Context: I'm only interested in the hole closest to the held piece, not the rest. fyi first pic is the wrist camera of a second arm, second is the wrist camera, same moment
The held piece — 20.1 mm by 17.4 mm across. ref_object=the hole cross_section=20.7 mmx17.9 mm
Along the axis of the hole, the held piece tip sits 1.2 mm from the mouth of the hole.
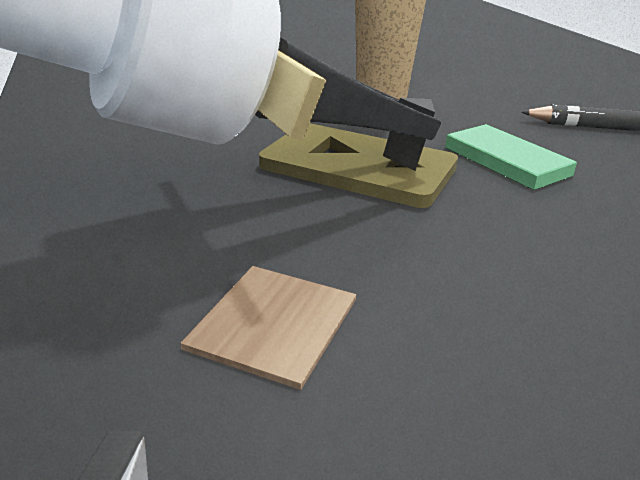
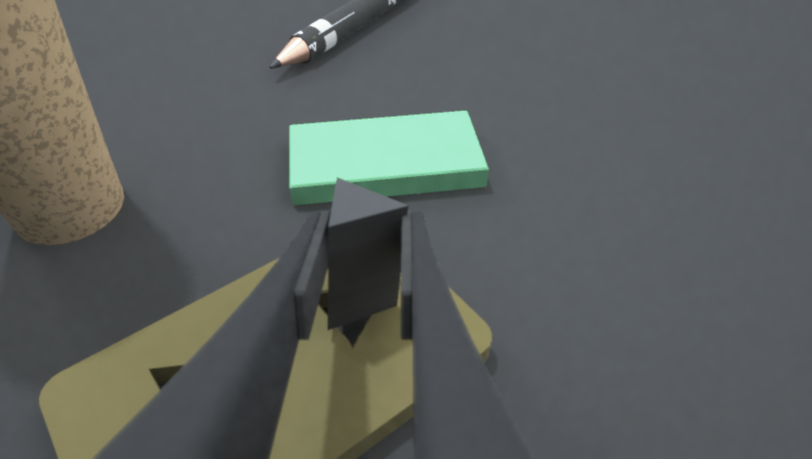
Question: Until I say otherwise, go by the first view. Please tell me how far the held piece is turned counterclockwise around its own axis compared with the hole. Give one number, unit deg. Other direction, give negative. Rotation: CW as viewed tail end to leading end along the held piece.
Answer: -38

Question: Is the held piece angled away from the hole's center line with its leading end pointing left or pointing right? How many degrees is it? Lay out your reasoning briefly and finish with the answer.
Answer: Leading end at (403, 160)
30 mm back along its center line: (420, 107)
If it were straight, that would be at (410, 106)
The difference has a component of 10.6 px right
At about 1.99 px/mm, that's 10.6 / 1.99 = 5.3 mm
Its tail end leans asin(5.3 / 30) = 10° that way, so its leading end points left
Answer: 10° left
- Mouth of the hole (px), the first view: (401, 162)
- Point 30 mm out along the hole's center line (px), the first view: (408, 108)
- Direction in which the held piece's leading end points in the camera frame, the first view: [-0.21, 0.83, 0.52]
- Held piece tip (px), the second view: (353, 303)
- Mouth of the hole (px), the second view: (349, 306)
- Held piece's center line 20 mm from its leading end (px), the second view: (356, 244)
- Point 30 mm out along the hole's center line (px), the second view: (340, 228)
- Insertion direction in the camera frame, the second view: [0.00, 0.69, 0.72]
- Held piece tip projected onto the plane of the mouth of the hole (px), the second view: (353, 306)
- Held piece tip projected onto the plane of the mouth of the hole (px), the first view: (403, 162)
